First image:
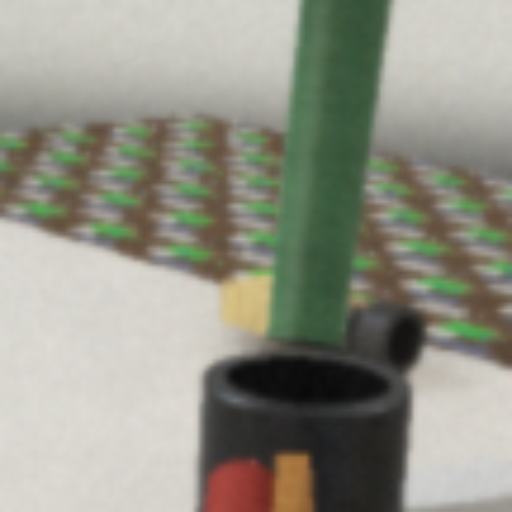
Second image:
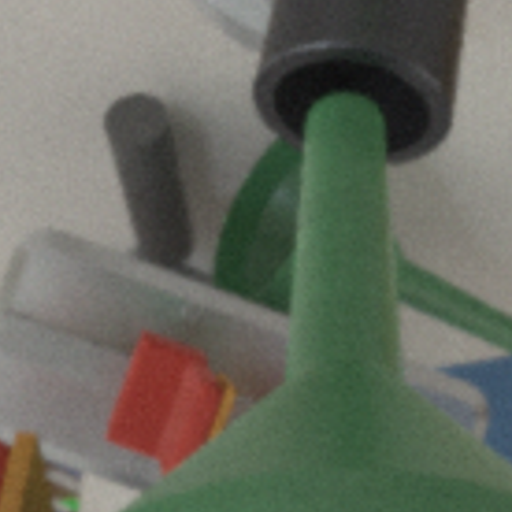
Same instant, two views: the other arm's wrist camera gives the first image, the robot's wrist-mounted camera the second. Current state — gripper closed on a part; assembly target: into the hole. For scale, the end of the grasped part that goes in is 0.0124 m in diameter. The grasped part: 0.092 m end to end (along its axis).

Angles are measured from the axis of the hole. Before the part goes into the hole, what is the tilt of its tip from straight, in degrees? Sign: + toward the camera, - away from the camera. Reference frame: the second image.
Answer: -20.5°

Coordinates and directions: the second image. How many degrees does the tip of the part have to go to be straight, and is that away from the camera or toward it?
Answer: 20.5°, toward the camera

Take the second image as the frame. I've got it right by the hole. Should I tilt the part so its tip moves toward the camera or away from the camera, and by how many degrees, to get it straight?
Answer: Tip toward the camera, 20.5°

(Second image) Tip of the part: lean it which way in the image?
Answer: Right

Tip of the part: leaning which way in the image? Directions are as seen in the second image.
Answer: Left

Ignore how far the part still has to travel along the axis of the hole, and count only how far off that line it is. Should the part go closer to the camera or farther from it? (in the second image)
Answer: Farther
